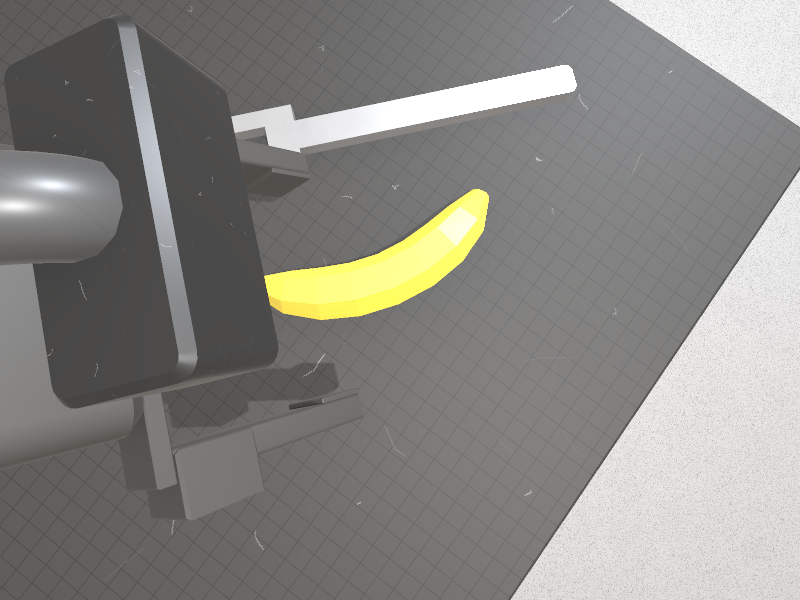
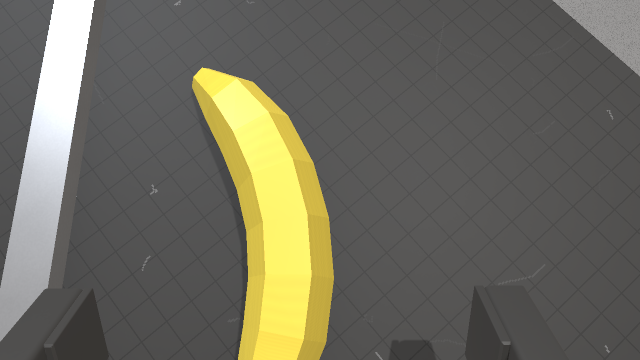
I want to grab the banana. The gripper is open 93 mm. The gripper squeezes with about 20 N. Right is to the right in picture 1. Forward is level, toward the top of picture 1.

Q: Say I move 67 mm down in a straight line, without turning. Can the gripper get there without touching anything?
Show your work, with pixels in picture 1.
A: Path of the gripper's tip: (317, 287) to (336, 303)
Height above the table: 47 mm to -20 mm
After 41 mm, a finger hits the table at (337, 392).
Answer: No.
